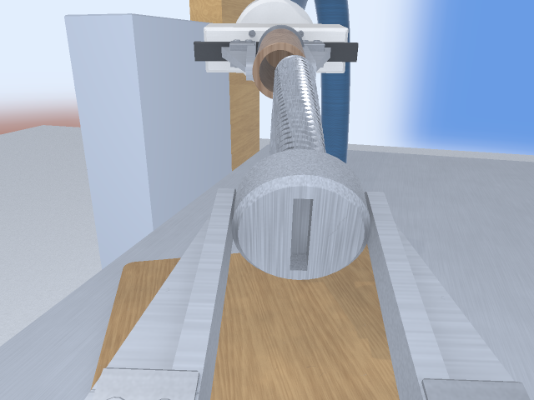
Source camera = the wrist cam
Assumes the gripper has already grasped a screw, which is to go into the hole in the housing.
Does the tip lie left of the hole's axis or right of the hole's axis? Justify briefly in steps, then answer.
Tip at [294, 74], hole at [280, 72]
Gap along the axis ≈ 1.8 mm
Pushed straight in, it lands at [294, 73]
Its miss has a component of 13.9 px right
Scale that way ≈ 2.02 px/mm
Offset = 13.9 / 2.02 = 6.9 mm
So: right

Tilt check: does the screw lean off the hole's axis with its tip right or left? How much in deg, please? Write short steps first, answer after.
Tip at [294, 74]
50 mm back along its center line: [296, 120]
If it were straight, that would be at [297, 98]
The difference has a component of 0.5 px left
At about 2.54 px/mm, that's 0.5 / 2.54 = 0.2 mm
Its rear end leans asin(0.2 / 50) = 0° that way
So: 0 degrees

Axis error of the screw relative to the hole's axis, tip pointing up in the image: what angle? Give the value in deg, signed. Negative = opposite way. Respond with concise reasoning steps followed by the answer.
Tip at [294, 74]
50 mm back along its center line: [296, 120]
If it were straight, that would be at [297, 98]
The difference has a component of 23.0 px down in the image
At about 2.51 px/mm, that's 23.0 / 2.51 = 9.2 mm
Its rear end leans asin(9.2 / 50) = 11° that way, so its tip points up in the image
So: 11

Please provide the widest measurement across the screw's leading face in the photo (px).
37 px

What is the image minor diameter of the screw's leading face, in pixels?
35 px

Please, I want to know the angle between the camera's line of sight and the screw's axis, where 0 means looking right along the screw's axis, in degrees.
21 degrees

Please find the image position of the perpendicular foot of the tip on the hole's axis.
[280, 72]

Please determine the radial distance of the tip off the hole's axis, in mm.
6.9 mm
